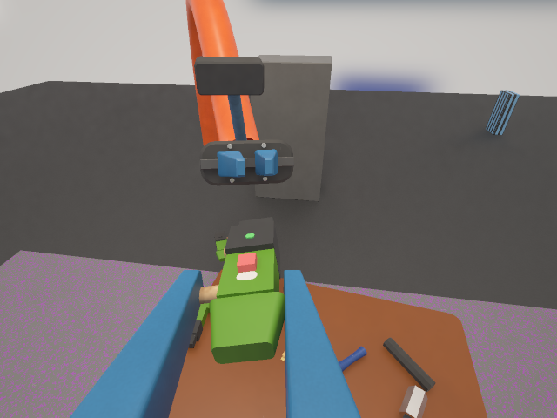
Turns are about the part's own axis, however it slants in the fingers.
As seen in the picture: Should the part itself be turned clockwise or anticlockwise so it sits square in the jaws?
clockwise
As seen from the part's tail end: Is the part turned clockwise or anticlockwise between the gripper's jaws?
anticlockwise
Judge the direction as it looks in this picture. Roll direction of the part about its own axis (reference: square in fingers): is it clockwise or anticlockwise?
anticlockwise
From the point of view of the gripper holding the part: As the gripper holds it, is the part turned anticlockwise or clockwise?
anticlockwise
